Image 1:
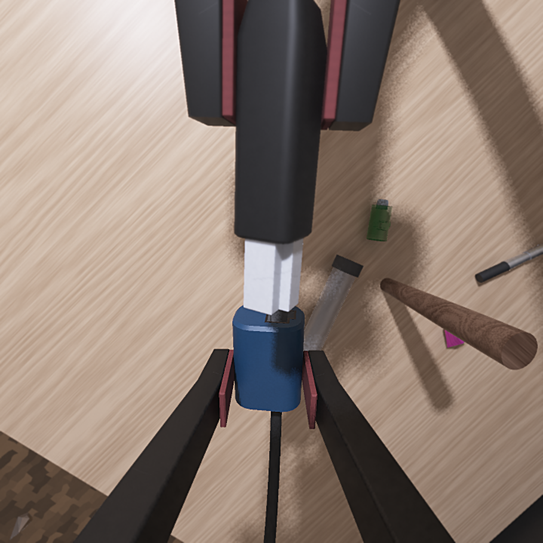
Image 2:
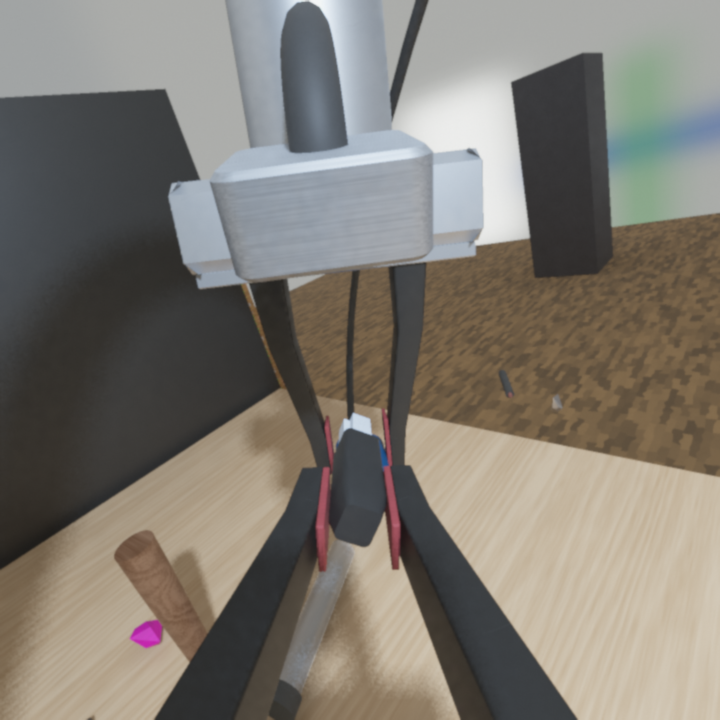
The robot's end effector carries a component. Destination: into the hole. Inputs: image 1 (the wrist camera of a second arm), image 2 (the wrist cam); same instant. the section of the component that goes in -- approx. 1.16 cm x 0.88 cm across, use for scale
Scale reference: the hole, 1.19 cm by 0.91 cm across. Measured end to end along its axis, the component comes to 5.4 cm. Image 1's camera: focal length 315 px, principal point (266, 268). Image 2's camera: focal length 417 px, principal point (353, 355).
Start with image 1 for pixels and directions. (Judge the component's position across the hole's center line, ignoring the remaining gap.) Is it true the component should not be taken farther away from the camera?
No

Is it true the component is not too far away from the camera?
Yes

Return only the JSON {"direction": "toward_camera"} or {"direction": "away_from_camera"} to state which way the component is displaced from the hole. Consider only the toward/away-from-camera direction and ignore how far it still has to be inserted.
{"direction": "toward_camera"}

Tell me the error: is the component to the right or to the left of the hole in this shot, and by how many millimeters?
To the left, 2.2 millimeters

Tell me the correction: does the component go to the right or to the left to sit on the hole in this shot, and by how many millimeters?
To the right, 2.2 millimeters

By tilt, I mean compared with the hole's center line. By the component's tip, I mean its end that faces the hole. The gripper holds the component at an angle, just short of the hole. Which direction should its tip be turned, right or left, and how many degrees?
Right, 2 degrees

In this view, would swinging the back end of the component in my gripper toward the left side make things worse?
No

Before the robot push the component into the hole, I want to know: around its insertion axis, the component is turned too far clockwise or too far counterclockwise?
Too far clockwise

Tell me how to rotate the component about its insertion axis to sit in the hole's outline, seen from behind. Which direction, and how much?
Counterclockwise, 23 degrees

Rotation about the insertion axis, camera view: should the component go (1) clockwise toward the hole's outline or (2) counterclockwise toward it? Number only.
2
